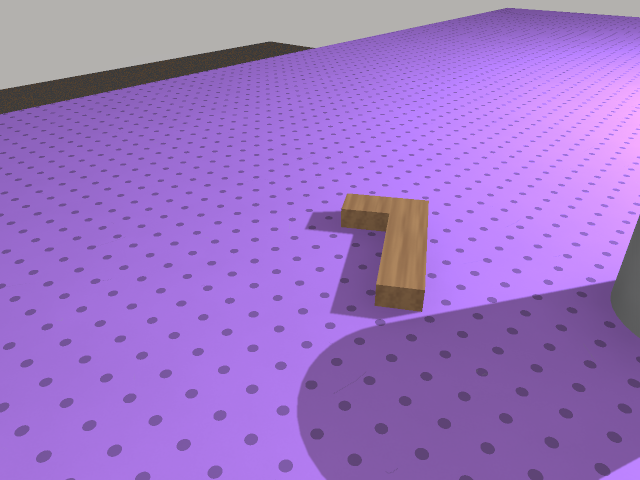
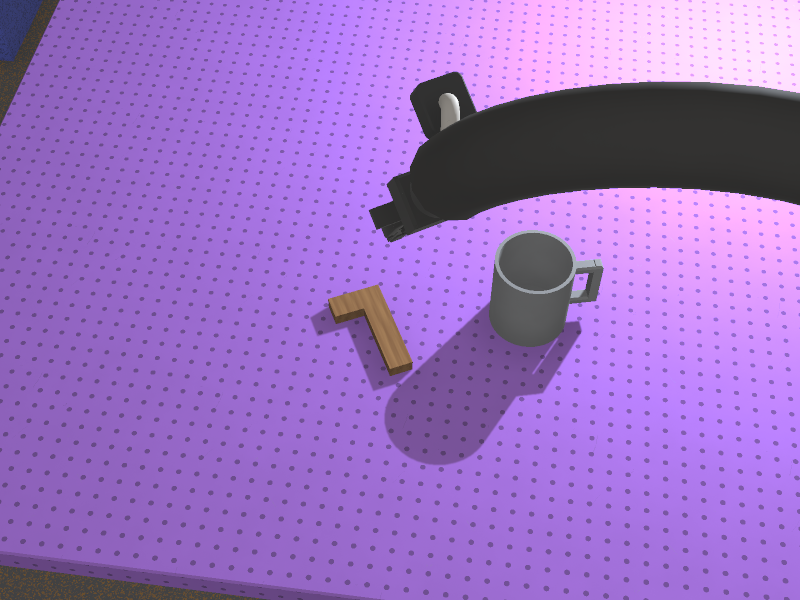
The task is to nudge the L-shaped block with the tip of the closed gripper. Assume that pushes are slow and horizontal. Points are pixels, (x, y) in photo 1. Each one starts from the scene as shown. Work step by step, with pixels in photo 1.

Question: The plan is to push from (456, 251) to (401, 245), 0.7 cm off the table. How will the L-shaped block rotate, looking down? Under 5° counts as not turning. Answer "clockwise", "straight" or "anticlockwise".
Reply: Center of mass: (395, 237)
Looking along the push, its line passes 0.9 cm left of the center of mass.
Pushing on the left turns it clockwise.
Answer: clockwise

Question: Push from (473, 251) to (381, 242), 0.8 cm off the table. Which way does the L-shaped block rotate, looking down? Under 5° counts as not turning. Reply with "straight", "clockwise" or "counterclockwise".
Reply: Center of mass: (395, 237)
Looking along the push, its line passes 0.9 cm left of the center of mass.
Pushing on the left turns it clockwise.
Answer: clockwise
